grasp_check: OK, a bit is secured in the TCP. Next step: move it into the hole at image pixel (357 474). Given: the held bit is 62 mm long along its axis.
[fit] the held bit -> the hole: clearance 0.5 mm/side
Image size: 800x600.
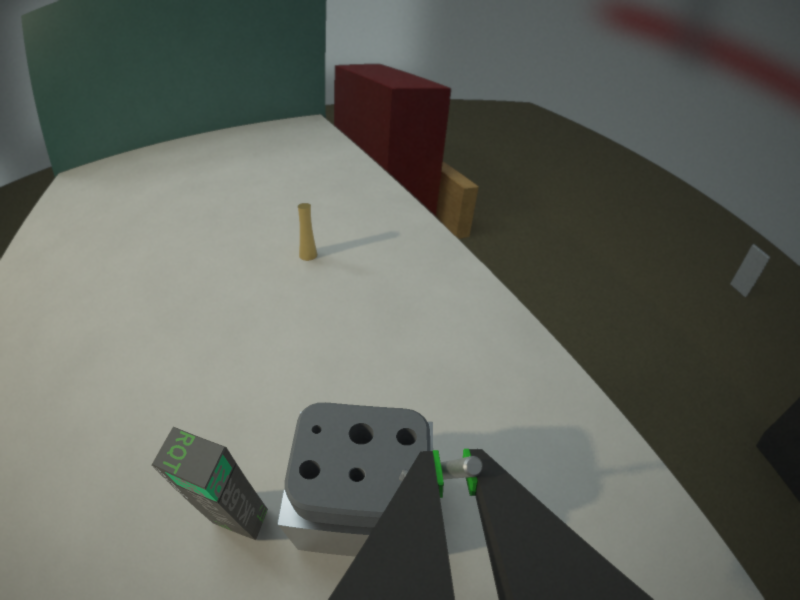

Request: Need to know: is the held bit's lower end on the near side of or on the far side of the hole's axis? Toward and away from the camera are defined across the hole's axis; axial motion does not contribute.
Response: Near side
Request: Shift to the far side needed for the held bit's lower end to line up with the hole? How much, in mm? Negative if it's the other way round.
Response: 0.9
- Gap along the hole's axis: 4.2 mm
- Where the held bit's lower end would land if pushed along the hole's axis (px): (402, 479)
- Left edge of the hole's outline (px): (349, 473)
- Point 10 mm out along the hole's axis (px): (356, 464)
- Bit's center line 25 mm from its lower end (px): (424, 472)
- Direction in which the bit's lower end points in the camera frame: [-0.27, 0.44, 0.85]
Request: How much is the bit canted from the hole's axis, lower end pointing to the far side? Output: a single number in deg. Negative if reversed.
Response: 21
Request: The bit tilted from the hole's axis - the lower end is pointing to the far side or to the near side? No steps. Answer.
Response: Far side
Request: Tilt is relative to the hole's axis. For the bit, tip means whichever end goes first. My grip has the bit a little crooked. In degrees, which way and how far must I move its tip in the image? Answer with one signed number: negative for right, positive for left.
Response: -13°
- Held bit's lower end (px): (403, 475)
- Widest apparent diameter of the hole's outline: 16 px
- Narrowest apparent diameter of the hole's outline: 14 px
